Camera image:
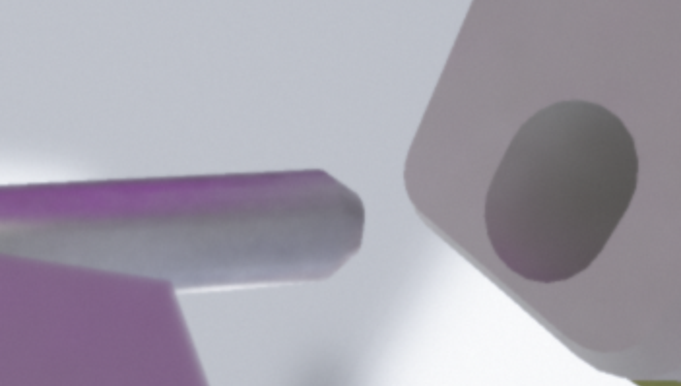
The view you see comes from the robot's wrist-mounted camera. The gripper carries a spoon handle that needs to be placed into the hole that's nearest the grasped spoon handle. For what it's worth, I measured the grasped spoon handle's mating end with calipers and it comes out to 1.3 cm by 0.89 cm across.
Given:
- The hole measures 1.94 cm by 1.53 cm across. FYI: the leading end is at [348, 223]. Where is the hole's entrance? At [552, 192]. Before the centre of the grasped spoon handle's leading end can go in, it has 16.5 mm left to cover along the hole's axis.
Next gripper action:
Tilt the spoon handle's back end 7° toward the top of the picture, pivoting on its leading end. Roll it 14° clockwise, as seen from its back end. Move the spoon handle 5 mm toward the top of the picture and 10 mm toward the viewer. Then push it straight in.
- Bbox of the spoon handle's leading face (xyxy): [334, 189, 364, 257]
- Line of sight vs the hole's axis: 44°
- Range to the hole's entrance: 8.7 cm
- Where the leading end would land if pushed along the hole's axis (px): [475, 231]
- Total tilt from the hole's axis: 7°
